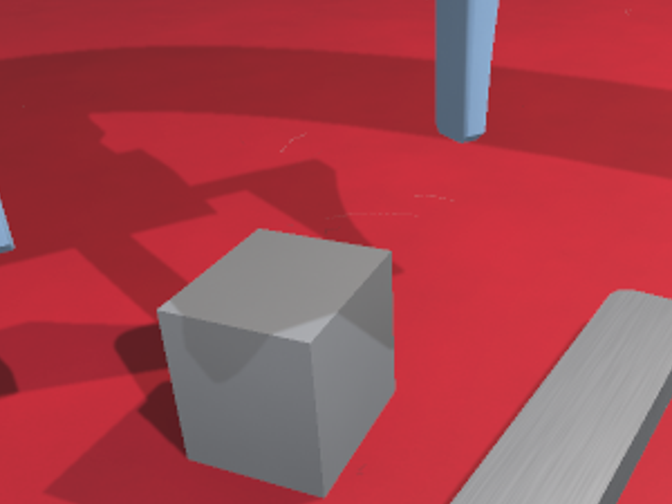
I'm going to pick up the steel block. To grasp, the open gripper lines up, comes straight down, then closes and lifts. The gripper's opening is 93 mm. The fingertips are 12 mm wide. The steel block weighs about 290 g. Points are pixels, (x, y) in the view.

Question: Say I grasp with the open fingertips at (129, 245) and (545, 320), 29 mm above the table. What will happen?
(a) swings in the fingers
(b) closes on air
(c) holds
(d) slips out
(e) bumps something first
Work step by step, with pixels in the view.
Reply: Way in: clear.
The fingers overlap it by 6 mm from their tips.
Width at the pads: 29 mm
Once gripped, the pads press on it head-on.
Weight: about 290 g
Center of mass: (289, 355), 13 mm horizontally from the middle of where it's gripped
The pads can hold that.
Answer: c
